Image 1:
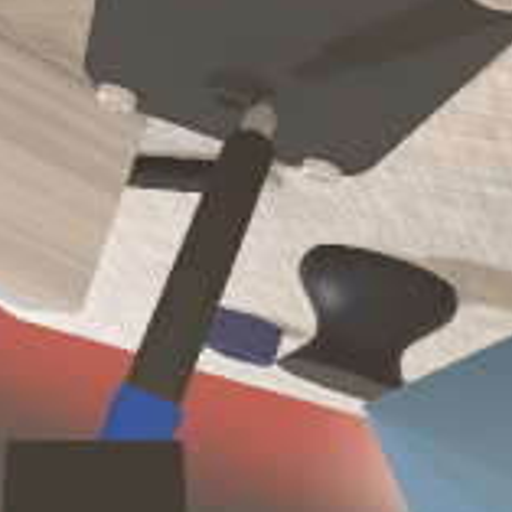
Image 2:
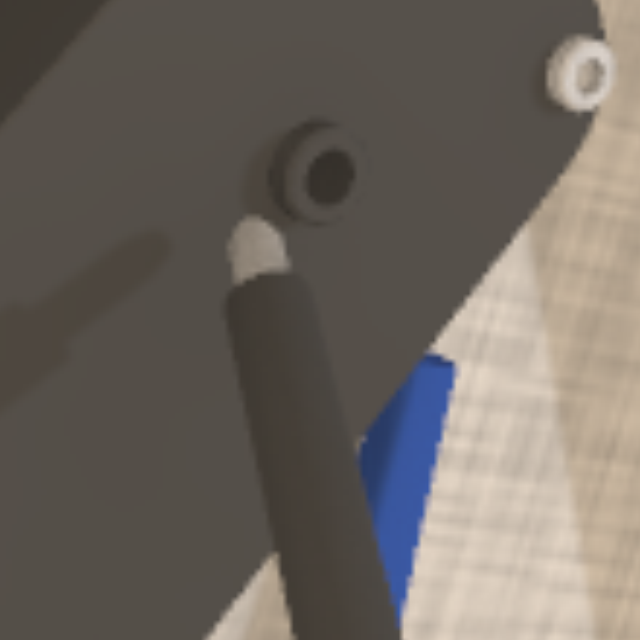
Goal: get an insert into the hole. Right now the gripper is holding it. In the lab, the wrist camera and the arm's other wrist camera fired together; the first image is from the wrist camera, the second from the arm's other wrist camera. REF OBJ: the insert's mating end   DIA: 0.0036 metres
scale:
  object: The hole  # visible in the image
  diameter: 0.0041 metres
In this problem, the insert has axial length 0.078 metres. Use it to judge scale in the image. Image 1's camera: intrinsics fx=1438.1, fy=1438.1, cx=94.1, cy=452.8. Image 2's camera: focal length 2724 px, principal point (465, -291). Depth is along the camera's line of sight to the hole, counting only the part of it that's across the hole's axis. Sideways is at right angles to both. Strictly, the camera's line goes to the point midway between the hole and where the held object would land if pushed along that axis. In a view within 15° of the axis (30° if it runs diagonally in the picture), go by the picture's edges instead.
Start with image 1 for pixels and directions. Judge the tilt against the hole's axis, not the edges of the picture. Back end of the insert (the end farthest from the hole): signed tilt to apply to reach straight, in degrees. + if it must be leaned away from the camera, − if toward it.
32°
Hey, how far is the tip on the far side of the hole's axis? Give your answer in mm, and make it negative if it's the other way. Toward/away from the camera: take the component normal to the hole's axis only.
-6.4
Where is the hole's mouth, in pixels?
(229, 102)
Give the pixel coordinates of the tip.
(264, 110)
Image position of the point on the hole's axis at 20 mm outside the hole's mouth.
(176, 256)
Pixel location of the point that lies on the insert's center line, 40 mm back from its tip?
(167, 357)
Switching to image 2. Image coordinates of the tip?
(251, 229)
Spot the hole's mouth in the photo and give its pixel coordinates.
(330, 178)
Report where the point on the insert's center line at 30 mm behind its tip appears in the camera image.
(335, 585)
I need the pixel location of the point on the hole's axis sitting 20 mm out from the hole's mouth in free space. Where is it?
(505, 263)
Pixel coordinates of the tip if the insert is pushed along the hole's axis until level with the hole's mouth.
(238, 222)
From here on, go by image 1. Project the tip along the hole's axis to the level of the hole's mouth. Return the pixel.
(268, 97)
